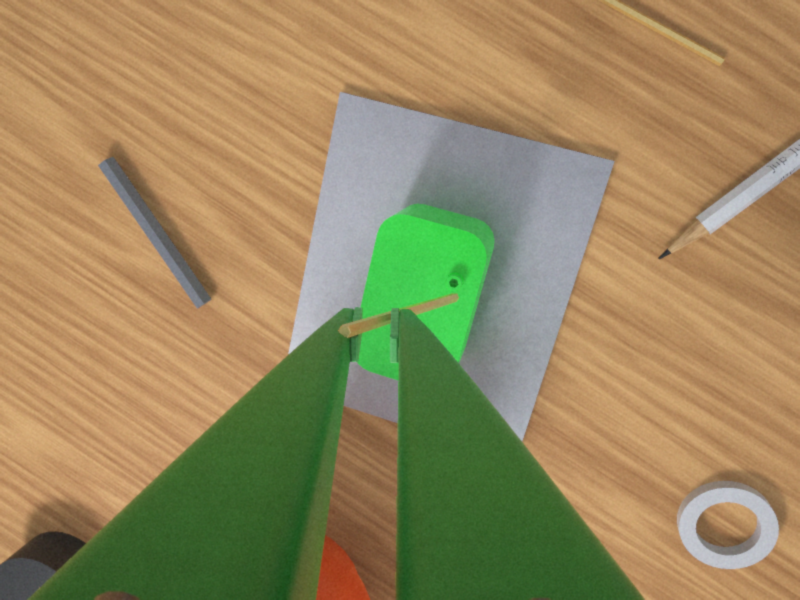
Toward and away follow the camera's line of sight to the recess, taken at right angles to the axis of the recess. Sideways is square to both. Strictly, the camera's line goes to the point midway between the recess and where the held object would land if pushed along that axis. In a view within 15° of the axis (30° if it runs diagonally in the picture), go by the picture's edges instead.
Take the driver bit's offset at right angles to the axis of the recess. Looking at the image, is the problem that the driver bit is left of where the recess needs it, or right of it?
It's right of it.

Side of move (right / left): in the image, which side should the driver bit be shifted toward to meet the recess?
Left

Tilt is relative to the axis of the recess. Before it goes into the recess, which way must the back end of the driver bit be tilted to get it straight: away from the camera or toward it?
The back end must be tilted 4° away from the camera.

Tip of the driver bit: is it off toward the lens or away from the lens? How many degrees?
Away from the lens, 4°

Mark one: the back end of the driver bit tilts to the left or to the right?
left

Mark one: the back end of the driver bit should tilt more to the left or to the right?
right
